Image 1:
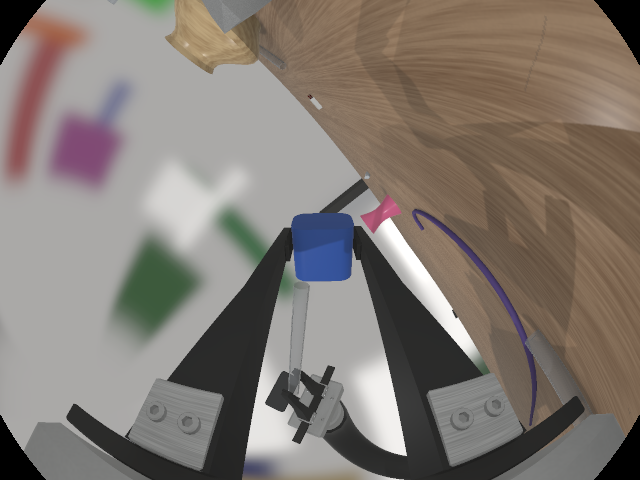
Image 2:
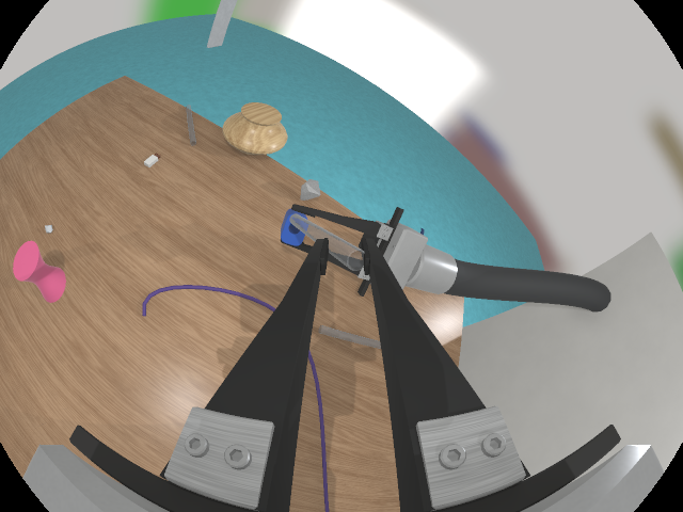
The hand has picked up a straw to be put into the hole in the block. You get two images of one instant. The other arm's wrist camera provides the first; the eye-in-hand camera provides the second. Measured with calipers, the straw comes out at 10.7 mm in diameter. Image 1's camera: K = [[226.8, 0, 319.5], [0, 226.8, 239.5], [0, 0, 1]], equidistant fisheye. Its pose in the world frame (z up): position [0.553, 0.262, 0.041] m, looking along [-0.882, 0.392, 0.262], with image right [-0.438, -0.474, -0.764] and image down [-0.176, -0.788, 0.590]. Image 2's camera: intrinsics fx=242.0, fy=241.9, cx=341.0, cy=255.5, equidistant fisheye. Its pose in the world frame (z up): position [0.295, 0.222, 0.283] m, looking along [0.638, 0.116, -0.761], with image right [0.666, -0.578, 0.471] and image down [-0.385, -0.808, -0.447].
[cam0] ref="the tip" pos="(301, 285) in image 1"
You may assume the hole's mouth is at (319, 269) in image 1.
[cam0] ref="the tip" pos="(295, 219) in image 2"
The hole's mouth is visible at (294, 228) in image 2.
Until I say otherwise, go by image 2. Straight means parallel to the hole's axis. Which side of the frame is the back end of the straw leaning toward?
Right

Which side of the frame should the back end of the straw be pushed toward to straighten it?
Left

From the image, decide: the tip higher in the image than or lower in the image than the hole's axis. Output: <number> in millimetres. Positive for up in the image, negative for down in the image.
13.1

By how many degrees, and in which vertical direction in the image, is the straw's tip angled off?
4° down
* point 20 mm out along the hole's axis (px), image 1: (320, 294)
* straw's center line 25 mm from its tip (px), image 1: (299, 314)
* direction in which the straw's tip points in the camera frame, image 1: [0.11, -0.94, -0.32]
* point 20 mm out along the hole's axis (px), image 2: (295, 233)
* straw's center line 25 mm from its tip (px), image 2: (301, 223)
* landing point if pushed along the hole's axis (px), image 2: (294, 215)
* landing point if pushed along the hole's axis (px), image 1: (300, 265)

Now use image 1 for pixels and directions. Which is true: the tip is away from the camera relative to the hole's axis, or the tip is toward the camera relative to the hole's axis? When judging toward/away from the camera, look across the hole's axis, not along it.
away
